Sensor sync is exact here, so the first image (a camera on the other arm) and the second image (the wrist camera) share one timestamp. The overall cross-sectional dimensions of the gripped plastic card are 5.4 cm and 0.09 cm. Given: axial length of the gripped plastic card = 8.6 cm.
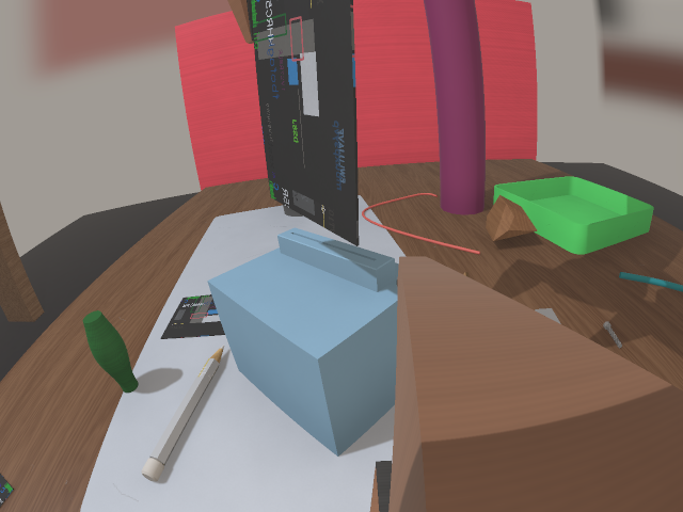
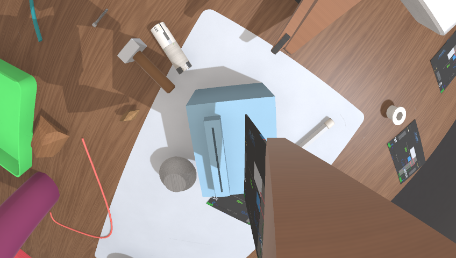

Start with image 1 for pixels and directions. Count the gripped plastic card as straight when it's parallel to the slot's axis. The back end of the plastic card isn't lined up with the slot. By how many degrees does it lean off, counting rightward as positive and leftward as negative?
+3°

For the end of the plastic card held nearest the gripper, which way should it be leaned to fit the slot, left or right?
left

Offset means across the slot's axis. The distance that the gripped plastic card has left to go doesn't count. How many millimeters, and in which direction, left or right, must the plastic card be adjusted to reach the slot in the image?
6.8 mm, right

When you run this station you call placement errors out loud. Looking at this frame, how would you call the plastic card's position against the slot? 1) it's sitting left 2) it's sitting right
1

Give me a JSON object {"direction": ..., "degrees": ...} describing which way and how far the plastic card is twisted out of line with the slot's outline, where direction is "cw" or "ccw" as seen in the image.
{"direction": "cw", "degrees": 6}

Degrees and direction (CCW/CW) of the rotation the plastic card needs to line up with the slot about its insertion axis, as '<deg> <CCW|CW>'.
6 CCW

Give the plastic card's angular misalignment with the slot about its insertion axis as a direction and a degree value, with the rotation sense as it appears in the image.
clockwise 6 deg

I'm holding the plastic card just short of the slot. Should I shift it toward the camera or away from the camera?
I should shift it away from the camera.

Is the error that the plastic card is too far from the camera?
No

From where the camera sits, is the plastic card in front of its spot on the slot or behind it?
in front

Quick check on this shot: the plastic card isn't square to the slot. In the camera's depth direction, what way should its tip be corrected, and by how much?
Toward the camera, 7°

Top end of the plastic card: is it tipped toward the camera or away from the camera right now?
toward
